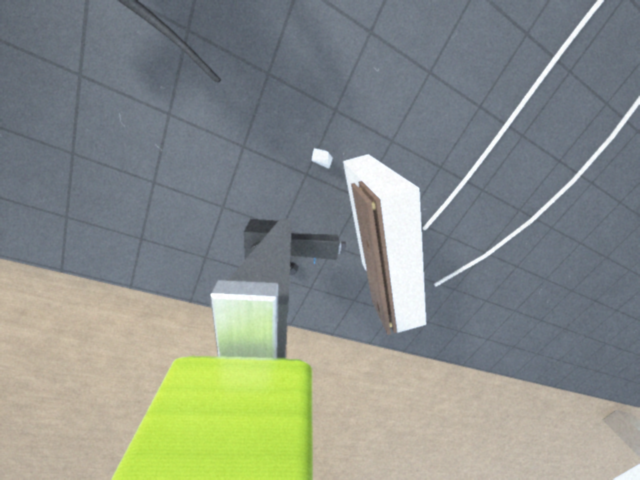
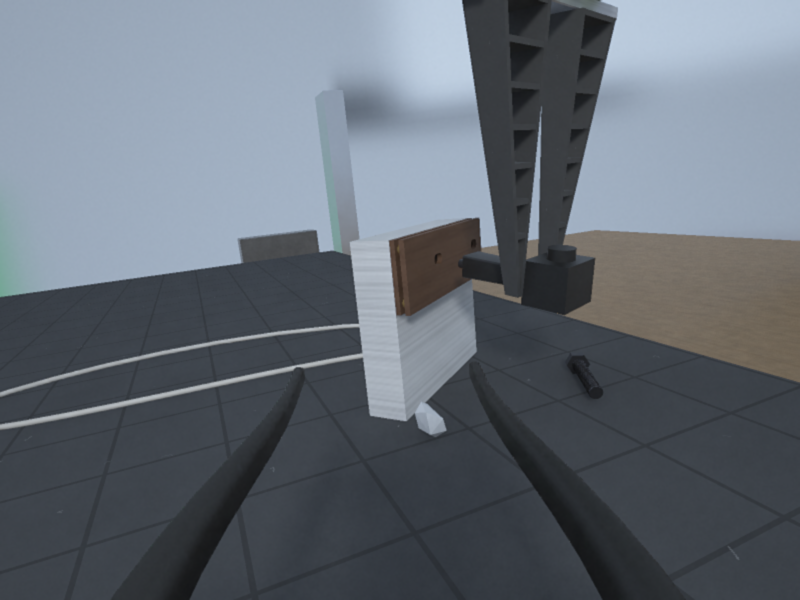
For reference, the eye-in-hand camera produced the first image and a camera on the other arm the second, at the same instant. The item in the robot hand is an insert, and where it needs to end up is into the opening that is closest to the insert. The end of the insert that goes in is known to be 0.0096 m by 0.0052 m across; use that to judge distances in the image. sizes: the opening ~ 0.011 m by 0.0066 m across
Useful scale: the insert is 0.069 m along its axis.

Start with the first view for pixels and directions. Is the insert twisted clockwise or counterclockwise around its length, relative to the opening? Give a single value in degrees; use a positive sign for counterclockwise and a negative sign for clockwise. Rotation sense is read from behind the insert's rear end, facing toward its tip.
2.1

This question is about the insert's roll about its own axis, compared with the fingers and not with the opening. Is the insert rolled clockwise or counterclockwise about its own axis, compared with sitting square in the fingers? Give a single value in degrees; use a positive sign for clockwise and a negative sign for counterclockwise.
0.0

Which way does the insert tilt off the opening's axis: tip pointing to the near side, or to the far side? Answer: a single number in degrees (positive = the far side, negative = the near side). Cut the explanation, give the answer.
4.5

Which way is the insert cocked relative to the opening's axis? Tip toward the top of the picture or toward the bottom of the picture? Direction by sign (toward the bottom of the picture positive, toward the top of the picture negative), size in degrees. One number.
18.9

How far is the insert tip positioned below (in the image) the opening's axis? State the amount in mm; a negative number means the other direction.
-3.4

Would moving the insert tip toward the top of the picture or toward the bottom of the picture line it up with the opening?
Down

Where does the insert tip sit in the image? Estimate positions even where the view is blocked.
(345, 247)

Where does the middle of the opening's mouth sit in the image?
(368, 246)

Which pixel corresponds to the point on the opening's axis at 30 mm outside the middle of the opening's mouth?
(327, 257)

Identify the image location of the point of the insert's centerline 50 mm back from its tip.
(274, 243)

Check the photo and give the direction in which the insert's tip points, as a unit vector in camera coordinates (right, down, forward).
[1.00, 0.06, 0.07]

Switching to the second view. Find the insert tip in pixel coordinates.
(463, 262)

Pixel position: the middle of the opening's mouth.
(438, 259)

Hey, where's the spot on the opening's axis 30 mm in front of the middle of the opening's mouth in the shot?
(488, 258)

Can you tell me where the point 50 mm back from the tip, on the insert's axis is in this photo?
(543, 278)

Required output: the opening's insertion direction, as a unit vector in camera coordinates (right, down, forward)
[-0.88, -0.02, 0.47]

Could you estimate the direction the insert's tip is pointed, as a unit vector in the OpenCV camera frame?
[-0.70, -0.21, 0.68]

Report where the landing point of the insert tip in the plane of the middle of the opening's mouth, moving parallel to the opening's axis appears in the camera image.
(436, 263)

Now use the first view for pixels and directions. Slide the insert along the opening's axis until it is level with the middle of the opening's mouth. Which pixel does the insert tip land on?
(366, 241)

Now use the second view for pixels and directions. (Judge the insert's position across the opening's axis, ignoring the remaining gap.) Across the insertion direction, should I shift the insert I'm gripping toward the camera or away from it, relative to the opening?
I should shift it away from the camera.

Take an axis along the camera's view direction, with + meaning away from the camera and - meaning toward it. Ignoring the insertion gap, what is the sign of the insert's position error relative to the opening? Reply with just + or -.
-
